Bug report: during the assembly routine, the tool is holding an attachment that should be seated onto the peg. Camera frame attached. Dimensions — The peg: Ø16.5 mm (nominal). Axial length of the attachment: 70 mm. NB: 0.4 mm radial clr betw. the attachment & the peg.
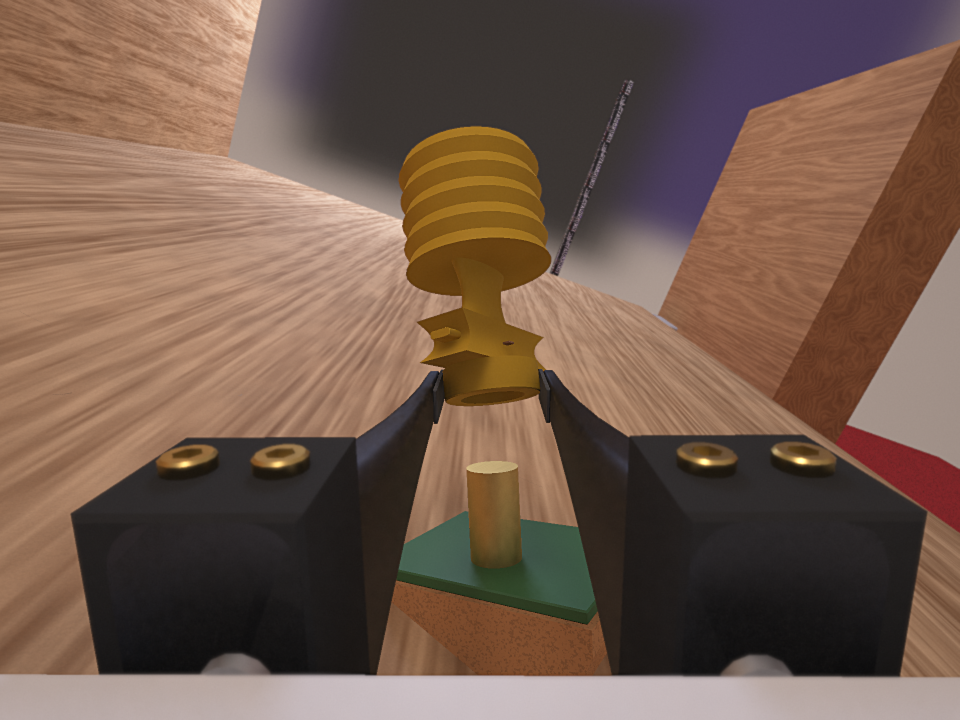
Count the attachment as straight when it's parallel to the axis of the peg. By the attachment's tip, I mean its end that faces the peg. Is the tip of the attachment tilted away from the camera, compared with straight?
No
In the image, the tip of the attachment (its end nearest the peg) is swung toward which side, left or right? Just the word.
right
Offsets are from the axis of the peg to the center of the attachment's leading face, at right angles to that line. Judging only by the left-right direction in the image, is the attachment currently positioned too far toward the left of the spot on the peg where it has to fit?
No
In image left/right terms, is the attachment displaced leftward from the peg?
No
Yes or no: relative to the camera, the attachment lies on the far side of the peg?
No
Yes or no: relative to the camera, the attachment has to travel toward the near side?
No
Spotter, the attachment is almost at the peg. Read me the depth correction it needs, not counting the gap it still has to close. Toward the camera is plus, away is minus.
-27 mm
